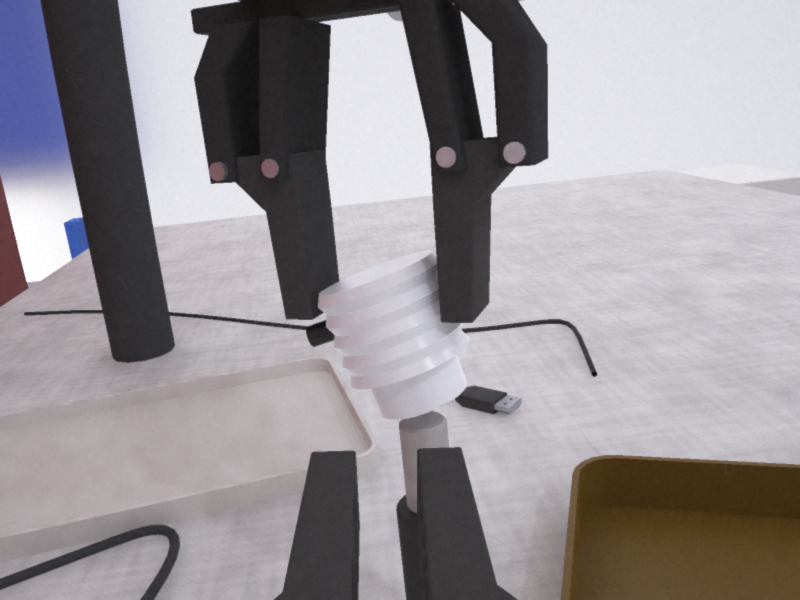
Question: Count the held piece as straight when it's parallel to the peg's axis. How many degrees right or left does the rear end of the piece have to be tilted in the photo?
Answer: 15° right.
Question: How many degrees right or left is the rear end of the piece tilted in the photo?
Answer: 15° left.
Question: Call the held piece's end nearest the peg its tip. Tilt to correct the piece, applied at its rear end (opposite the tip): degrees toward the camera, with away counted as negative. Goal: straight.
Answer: 7°
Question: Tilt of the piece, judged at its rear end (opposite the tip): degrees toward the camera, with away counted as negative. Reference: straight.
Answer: -7°
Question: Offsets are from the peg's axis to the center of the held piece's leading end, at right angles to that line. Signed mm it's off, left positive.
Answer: -1 mm
